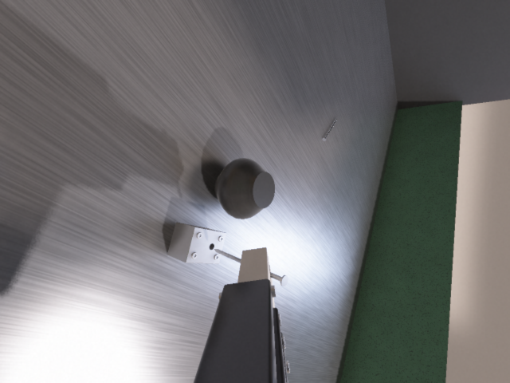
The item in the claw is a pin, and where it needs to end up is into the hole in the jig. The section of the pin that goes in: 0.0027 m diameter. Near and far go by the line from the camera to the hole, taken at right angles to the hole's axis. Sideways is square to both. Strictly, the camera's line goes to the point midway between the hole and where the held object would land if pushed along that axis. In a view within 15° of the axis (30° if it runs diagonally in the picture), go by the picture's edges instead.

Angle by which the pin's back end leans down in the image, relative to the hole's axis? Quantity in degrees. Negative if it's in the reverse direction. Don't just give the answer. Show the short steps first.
Tip at x=214, y=249
50 mm back along its center line: x=262, y=270
If it were straight, that would be at x=267, y=266
The difference has a component of 5.4 px down in the image
At about 1.7 px/mm, that's 5.4 / 1.7 = 3.2 mm
Its back end leans asin(3.2 / 50) = 4° that way, so its tip points up in the image
Final answer: 4
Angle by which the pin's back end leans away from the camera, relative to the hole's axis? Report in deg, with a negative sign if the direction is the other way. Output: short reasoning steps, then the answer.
Tip at x=214, y=249
50 mm back along its center line: x=262, y=270
If it were straight, that would be at x=267, y=266
The difference has a component of 3.3 px closer to the camera
At about 0.91 px/mm, that's 3.3 / 0.91 = 3.6 mm
Its back end leans asin(3.6 / 50) = 4° that way, so its tip points farther from the camera
Final answer: -4
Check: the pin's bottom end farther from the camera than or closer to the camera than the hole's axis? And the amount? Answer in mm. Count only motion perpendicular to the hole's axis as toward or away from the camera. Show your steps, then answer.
Tip at x=214, y=249, hole at x=211, y=246
Gap along the axis ≈ 6.2 mm
Pushed straight in, it lands at x=208, y=247
Its miss has a component of 2.5 px closer to the camera
Scale that way ≈ 0.95 px/mm
Offset = 2.5 / 0.95 = 2.6 mm
Final answer: closer, 2.6 mm
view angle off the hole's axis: 43 degrees
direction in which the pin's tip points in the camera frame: [-0.71, -0.09, 0.70]
